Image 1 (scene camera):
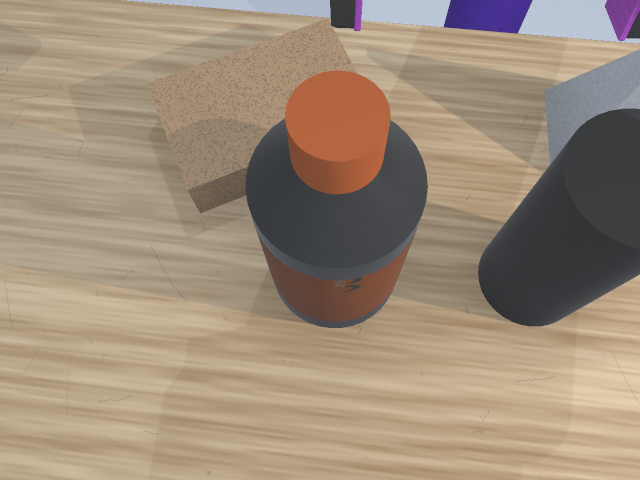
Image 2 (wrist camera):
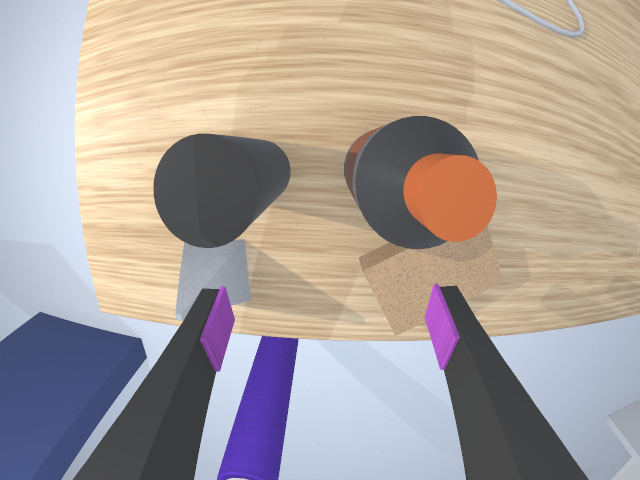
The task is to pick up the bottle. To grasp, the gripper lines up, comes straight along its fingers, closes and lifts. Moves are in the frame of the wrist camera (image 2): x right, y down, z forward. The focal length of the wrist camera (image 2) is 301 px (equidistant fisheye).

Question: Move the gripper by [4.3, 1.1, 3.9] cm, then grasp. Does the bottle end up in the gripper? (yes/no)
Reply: no

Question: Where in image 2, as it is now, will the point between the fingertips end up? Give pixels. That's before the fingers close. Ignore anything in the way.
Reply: [412, 307]

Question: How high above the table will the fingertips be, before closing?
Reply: 9.2 cm
